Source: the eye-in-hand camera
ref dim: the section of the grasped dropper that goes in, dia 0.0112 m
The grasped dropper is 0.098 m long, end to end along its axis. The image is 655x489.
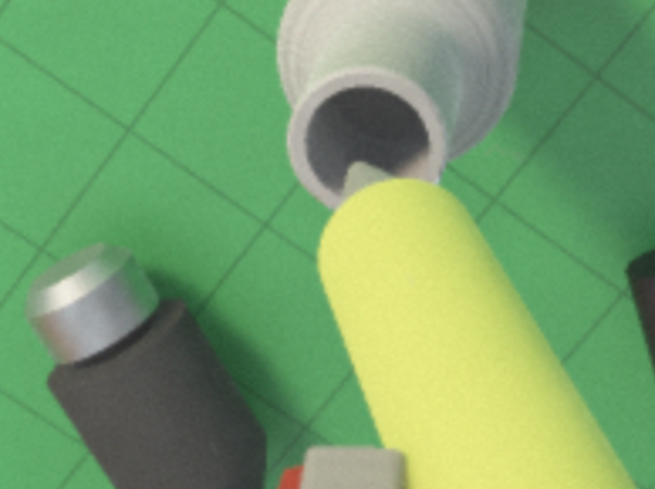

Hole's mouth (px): (367, 145)
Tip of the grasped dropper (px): (359, 172)
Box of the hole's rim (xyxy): [304, 86, 429, 204]
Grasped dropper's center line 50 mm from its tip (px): (482, 424)
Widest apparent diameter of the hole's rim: 126 px
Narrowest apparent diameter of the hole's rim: 116 px
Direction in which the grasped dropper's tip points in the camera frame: [-0.25, -0.35, 0.90]
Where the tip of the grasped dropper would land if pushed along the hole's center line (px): (368, 146)
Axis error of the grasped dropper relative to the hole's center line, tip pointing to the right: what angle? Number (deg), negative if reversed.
-16
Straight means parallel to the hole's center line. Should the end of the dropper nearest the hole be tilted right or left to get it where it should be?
right
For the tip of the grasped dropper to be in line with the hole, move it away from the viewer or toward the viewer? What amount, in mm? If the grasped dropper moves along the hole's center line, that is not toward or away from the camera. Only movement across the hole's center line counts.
Toward, 0.1 mm
